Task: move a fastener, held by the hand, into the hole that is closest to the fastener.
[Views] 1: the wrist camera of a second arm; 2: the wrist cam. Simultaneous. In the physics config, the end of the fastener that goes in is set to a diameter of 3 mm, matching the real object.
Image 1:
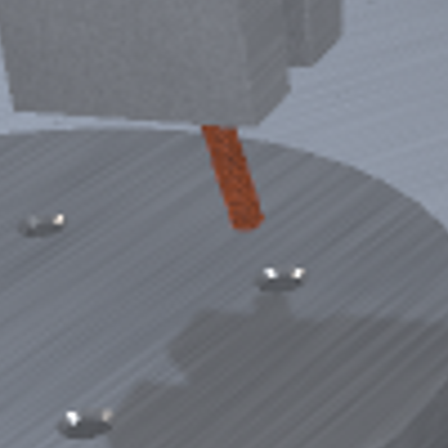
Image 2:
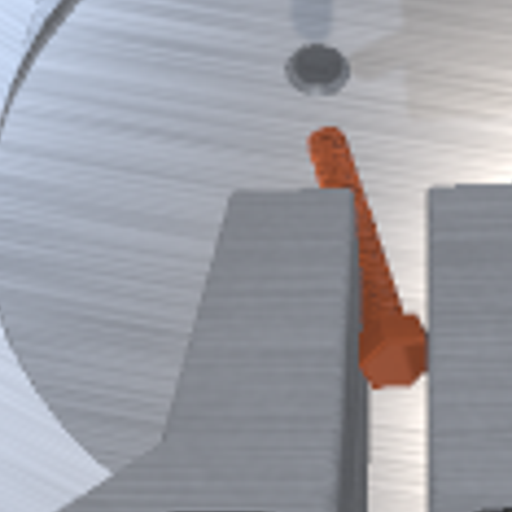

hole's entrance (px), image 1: (280, 279)
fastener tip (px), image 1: (248, 222)
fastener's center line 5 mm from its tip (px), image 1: (234, 177)
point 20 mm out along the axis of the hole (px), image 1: (259, 73)
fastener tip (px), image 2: (326, 140)
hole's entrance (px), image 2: (317, 70)
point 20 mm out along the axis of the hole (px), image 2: (303, 241)
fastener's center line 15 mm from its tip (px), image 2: (370, 278)
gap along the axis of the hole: 5.9 mm
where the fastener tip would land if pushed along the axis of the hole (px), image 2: (329, 94)
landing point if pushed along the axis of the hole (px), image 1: (254, 281)

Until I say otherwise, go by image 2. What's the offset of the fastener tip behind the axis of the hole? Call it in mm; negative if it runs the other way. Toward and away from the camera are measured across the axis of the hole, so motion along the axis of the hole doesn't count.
2.1

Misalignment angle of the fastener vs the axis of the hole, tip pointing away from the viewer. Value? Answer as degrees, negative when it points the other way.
-2

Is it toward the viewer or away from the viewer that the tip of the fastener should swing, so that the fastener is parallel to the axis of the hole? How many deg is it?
2 degrees away

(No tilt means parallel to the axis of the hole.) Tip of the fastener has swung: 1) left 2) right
1

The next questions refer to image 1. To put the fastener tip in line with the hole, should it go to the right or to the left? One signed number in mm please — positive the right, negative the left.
2.3

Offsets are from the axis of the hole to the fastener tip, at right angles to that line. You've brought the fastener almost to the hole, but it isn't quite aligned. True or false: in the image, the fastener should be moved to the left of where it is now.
False
